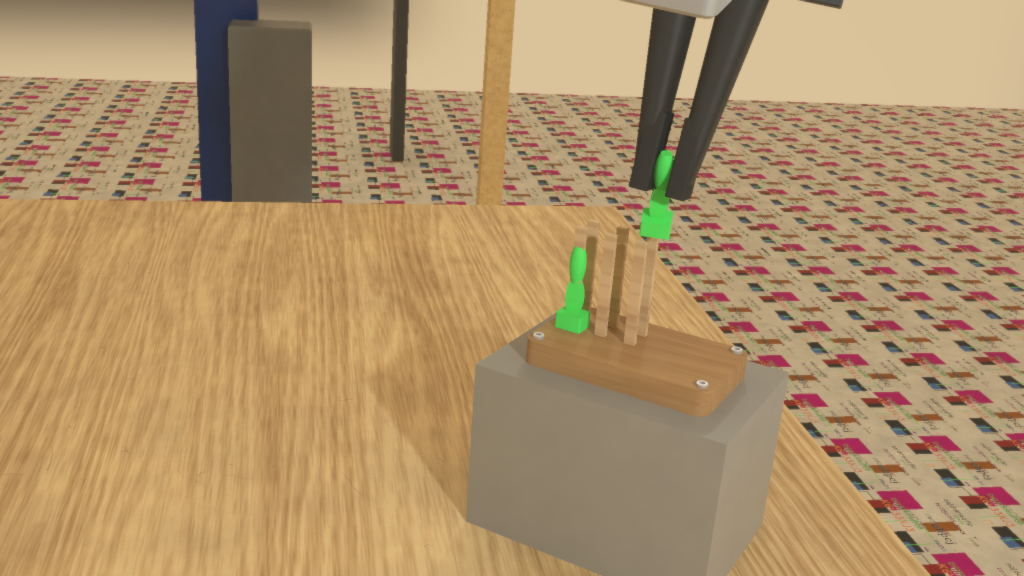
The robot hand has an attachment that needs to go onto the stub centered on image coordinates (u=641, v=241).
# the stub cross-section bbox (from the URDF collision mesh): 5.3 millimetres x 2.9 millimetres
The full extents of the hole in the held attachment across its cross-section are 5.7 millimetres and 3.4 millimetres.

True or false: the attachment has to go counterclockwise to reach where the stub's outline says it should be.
False.

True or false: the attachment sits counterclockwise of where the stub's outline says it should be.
True.

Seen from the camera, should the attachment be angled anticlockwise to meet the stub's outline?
No

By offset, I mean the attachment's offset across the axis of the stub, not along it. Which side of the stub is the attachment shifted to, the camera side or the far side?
The camera side, 2.2 mm.

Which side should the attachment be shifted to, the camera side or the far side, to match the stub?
The far side, 2.2 mm.

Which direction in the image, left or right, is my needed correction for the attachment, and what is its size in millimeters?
Left, 5.5 mm

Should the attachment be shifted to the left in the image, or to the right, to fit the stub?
It should be shifted to the left.

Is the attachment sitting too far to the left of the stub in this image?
No

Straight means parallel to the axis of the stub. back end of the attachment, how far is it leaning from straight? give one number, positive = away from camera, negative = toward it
-19°

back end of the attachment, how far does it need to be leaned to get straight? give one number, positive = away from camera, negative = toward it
+19°

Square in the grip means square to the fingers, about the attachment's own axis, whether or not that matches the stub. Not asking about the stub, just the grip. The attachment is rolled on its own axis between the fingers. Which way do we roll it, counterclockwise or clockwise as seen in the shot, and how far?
Clockwise, 12°

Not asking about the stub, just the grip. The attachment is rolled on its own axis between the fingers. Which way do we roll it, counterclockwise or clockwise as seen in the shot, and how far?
Clockwise, 12°
